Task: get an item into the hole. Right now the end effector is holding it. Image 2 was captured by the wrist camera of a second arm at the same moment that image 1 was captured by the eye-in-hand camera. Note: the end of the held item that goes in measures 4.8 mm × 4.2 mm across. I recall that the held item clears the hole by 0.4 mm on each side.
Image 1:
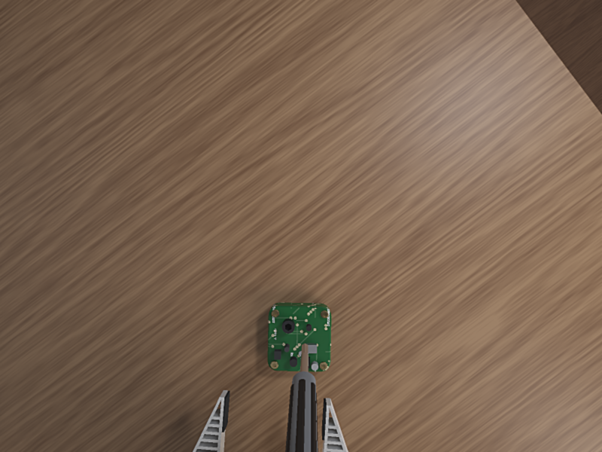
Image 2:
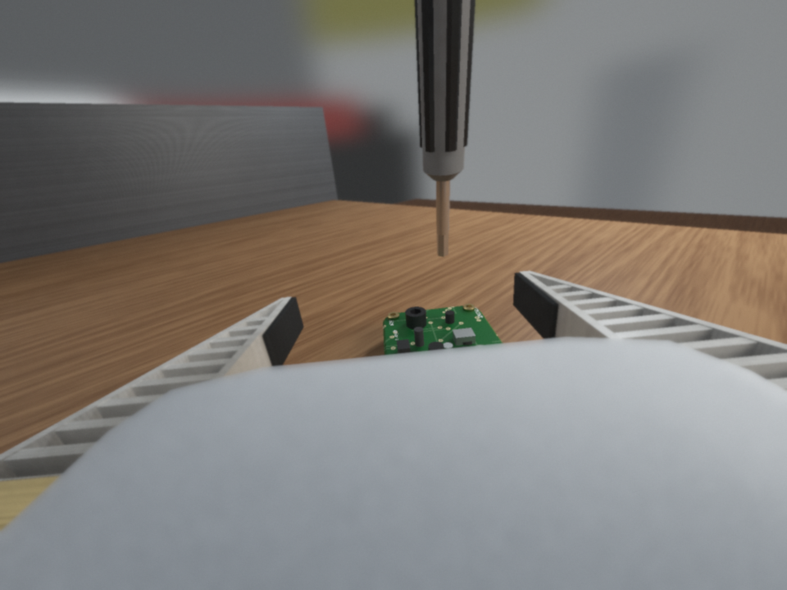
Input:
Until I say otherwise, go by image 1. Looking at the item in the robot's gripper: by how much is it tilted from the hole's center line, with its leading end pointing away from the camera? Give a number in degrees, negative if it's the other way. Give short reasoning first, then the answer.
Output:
Leading end at (304, 346)
50 mm back along its center line: (303, 403)
If it were straight, that would be at (306, 380)
The difference has a component of 24.3 px further from the camera
At about 1.92 px/mm, that's 24.3 / 1.92 = 12.7 mm
Its tail end leans asin(12.7 / 50) = 15° that way, so its leading end points nearer to the camera
So: -15
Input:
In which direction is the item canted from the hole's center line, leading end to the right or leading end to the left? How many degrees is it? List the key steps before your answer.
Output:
Leading end at (304, 346)
50 mm back along its center line: (303, 403)
If it were straight, that would be at (306, 380)
The difference has a component of 1.6 px to the left
At about 1.92 px/mm, that's 1.6 / 1.92 = 0.8 mm
Its tail end leans asin(0.8 / 50) = 1° that way, so its leading end points to the right
So: 1° right
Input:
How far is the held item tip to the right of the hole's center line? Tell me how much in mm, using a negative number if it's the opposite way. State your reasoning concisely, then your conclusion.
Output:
Leading end at (304, 346), hole at (288, 327)
Gap along the axis ≈ 27.4 mm
Pushed straight in, it lands at (304, 333)
Its miss has a component of 16.4 px to the right
Scale that way ≈ 1.34 px/mm
Offset = 16.4 / 1.34 = 12.2 mm
So: +12.2
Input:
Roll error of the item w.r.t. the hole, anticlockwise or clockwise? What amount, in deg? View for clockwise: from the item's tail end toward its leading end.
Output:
Hard to tell from this view: somewhere between 26° clockwise and 10° anticlockwise. I'd look again from closer, or from another side.
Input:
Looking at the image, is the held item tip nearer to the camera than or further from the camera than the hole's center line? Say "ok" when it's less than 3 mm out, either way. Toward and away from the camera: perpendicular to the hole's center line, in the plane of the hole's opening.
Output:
Further
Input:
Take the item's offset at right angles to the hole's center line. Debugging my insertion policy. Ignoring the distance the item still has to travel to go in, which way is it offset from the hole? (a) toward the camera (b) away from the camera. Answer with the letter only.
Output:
b
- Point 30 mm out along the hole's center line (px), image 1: (286, 340)
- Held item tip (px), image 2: (442, 254)
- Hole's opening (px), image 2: (415, 311)
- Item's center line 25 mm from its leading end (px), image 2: (443, 194)
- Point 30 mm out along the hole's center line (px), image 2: (411, 248)
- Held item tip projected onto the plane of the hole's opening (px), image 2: (443, 313)
